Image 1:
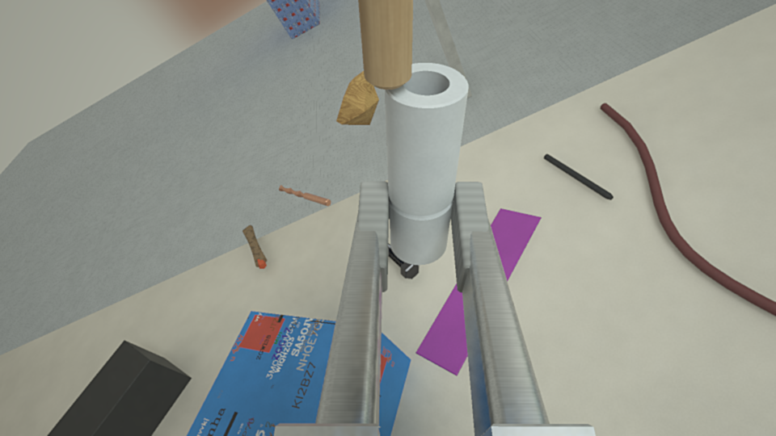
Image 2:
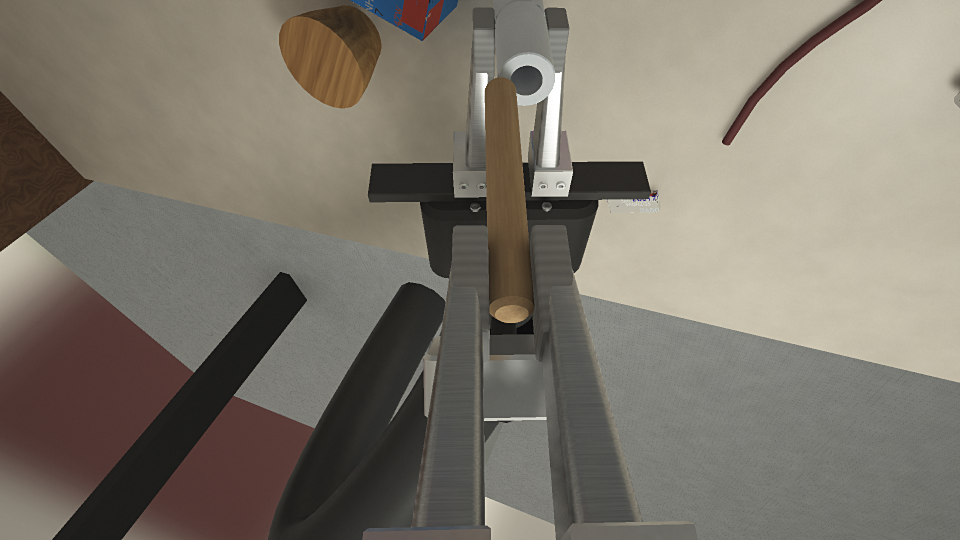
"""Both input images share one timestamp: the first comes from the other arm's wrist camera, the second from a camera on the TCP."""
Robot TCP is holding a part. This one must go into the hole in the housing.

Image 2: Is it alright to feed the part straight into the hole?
No. Shift the part 8 mm right and 1 mm closer to the camera. Then guide it straight in.
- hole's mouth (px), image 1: (426, 82)
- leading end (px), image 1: (388, 80)
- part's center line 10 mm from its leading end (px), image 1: (386, 30)
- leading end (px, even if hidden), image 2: (500, 89)
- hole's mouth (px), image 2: (526, 81)
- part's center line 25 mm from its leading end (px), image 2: (502, 141)
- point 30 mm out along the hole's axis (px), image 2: (533, 144)
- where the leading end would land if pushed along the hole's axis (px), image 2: (500, 86)
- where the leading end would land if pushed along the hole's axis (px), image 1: (388, 87)
